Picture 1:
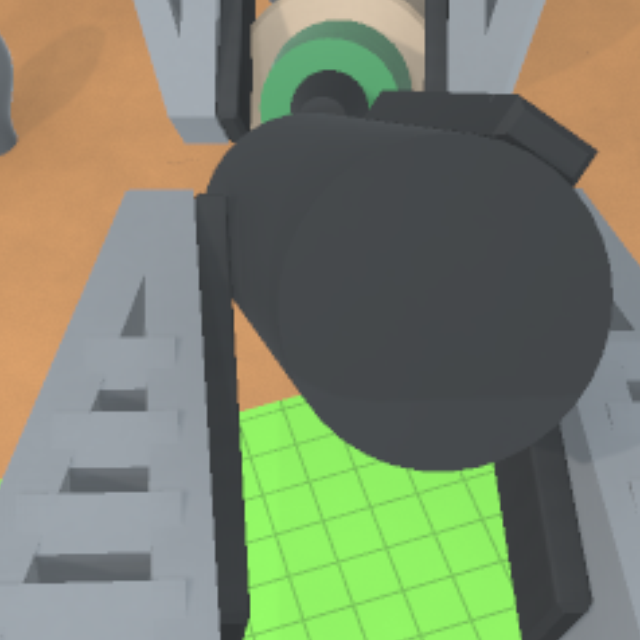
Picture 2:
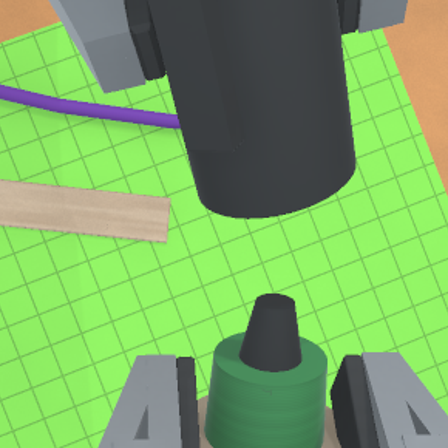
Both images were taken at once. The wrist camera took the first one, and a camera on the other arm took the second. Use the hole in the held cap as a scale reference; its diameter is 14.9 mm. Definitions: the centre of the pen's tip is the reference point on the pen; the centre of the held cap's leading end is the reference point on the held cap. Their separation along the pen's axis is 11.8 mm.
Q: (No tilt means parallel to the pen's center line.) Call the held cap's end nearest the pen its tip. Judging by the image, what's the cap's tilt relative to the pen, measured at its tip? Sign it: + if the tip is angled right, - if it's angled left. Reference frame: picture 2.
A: 14°

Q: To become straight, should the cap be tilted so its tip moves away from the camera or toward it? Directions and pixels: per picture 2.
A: It should be tilted so its tip moves toward the camera.

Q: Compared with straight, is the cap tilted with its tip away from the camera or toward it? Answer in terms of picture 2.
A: It's tilted with its tip away from the camera.

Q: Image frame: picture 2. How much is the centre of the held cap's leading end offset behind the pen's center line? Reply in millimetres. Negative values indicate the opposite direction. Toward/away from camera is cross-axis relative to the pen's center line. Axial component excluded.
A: 6

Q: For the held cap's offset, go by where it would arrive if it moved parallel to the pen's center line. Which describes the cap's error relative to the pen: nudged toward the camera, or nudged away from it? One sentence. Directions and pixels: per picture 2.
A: It's nudged away from the camera.
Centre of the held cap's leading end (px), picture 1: (308, 220)
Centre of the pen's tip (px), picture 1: (322, 121)
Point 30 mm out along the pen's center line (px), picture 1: (278, 195)
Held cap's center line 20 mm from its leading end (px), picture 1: (359, 251)
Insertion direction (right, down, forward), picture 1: [0.16, -0.24, 0.96]
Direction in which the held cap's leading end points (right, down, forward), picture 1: [-0.12, -0.11, 0.99]
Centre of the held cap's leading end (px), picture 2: (275, 179)
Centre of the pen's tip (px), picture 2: (275, 301)
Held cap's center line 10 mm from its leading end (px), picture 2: (258, 89)
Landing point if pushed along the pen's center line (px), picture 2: (267, 279)
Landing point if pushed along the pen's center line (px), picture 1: (322, 189)

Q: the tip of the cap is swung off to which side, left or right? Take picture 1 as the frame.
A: left

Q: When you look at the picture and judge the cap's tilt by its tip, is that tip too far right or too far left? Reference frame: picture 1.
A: The tip is too far left.
